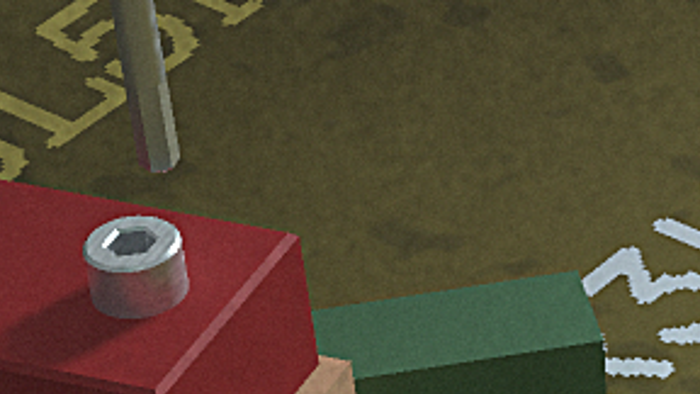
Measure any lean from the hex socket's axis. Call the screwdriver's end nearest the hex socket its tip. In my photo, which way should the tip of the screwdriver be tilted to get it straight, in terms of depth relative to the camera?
Toward the camera

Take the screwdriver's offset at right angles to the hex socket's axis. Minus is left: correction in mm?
-4.1 mm
